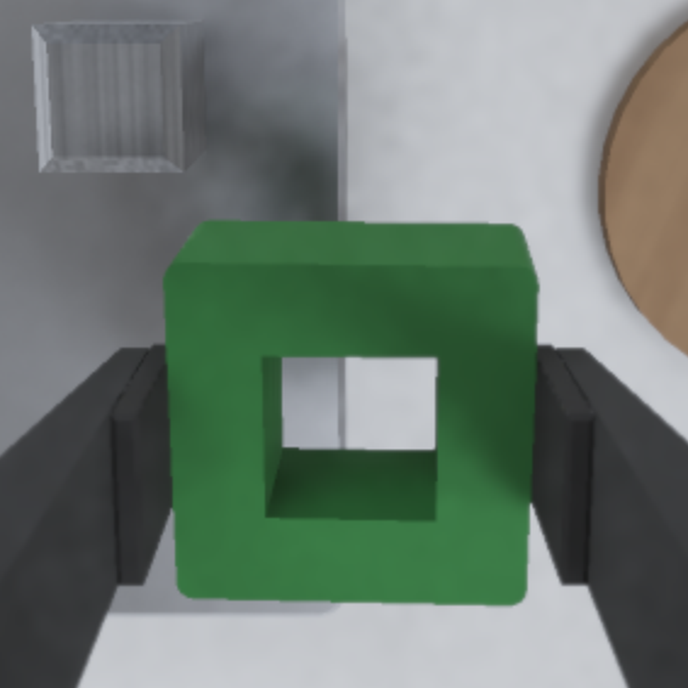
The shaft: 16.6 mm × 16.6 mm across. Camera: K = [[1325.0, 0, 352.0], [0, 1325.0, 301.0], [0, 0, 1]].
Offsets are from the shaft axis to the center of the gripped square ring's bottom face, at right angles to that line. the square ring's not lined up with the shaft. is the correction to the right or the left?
to the left
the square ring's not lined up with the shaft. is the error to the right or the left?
to the right
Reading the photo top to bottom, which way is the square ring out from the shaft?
Toward the bottom
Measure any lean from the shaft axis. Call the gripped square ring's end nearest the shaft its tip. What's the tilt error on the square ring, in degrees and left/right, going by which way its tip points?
3° right
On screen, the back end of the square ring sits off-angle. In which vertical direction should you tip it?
Up
